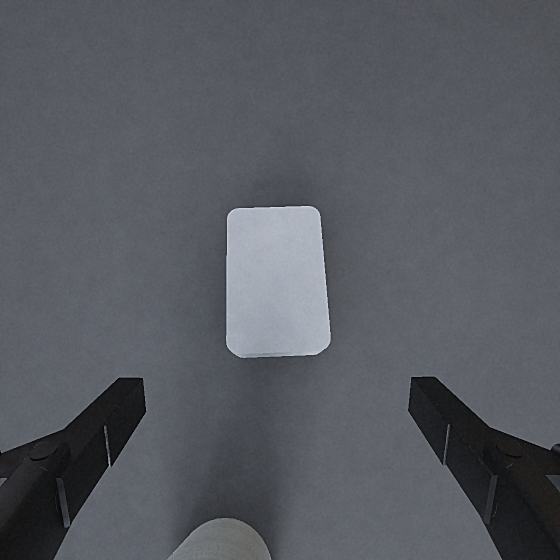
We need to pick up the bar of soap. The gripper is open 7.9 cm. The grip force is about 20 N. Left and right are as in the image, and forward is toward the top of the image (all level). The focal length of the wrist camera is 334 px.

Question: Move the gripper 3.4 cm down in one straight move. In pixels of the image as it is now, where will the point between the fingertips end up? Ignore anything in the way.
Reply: (277, 391)

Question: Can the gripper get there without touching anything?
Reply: Yes.
